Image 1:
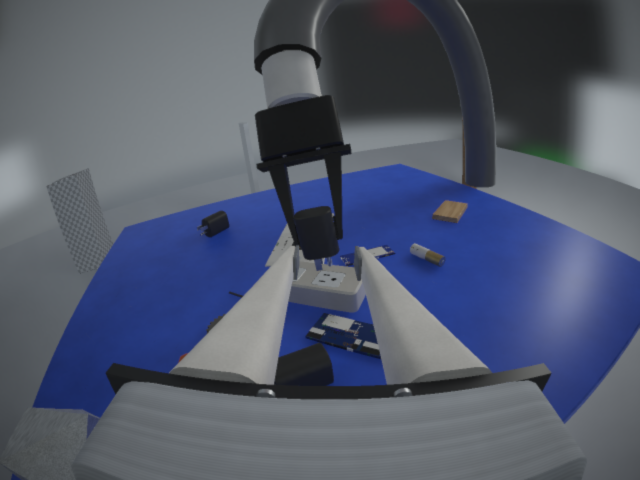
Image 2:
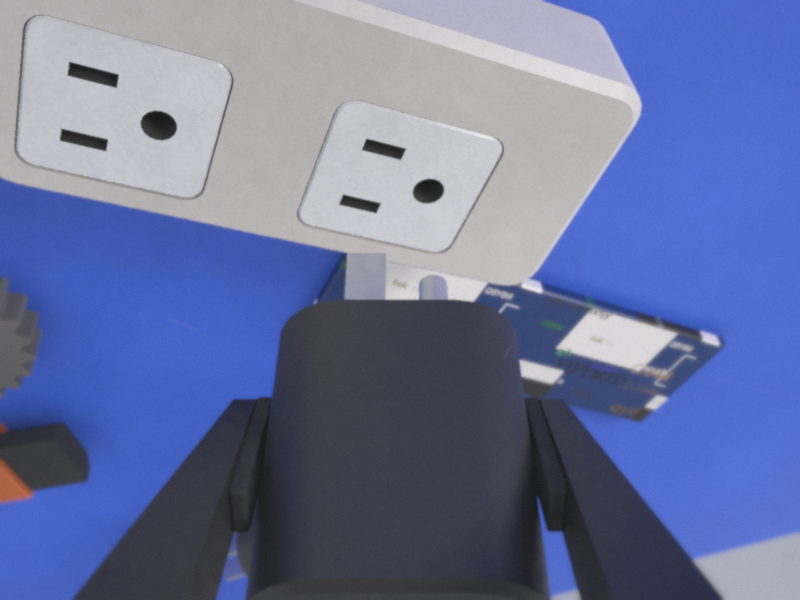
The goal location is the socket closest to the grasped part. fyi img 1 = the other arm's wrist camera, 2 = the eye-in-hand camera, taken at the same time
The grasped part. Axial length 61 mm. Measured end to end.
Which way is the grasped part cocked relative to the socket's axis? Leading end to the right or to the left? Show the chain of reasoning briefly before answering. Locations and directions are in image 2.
Leading end at (398, 282)
50 mm back along its center line: (398, 554)
If it were straight, that would be at (434, 556)
The difference has a component of 35.8 px to the left
At about 7.77 px/mm, that's 35.8 / 7.77 = 4.6 mm
Its back end leans asin(4.6 / 50) = 5° that way, so its leading end points to the right
Final answer: right
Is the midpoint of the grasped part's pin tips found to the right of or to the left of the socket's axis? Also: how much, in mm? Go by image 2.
left, 2.5 mm
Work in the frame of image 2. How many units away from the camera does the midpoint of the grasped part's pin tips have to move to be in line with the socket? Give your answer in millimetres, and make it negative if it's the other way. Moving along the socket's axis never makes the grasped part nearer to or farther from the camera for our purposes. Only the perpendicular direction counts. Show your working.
Image 2: leading end at (398, 282), socket at (398, 183)
Image 1: leading end at (324, 266), socket at (328, 278)
Let g be the gap along the axis, d the offset away from image 2's camera, and s the offset to the right in image 2
s ≈ -2.5 mm
In image 2 it looks 16.3 mm out along the axis: 0.63 g + 0.78 d + 0.01 s = 16.3
In image 1 it looks 12.9 mm out along the axis: 0.84 g - 0.54 d + 0.01 s = 12.9
Solving: g = 19.0 mm, d = 5.6 mm
Final answer: -5.6
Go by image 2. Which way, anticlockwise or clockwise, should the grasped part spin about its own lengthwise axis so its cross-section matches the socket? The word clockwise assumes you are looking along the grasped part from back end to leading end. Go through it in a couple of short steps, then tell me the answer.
Across its leading end, its midline runs from (349, 282) to (446, 282)
Matched to the socket, that would run from (352, 270) to (442, 295)
So it's rolled about 21° anticlockwise
Final answer: clockwise
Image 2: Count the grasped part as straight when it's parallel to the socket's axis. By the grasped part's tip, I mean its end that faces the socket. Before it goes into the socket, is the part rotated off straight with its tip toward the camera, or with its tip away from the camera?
It's rotated with its tip away from the camera.
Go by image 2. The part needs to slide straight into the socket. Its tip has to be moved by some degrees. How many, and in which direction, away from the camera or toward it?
2 degrees, toward the camera.
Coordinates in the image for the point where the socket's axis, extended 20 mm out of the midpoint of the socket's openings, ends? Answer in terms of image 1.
(326, 262)
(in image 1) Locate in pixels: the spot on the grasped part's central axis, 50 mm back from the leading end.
(314, 222)
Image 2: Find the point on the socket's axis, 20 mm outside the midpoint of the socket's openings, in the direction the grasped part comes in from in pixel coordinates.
(410, 260)
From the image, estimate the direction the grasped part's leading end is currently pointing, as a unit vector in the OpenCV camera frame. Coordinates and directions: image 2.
[0.00, -0.71, 0.70]
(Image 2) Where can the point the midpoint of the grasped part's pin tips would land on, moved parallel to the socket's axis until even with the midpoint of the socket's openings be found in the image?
(388, 209)
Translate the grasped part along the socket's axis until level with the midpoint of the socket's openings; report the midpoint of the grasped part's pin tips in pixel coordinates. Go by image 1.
(326, 281)
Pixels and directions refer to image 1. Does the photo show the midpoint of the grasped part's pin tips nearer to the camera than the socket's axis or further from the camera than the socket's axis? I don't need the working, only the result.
nearer
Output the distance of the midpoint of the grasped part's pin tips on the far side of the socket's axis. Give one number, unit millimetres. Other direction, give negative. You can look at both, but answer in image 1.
-5.7
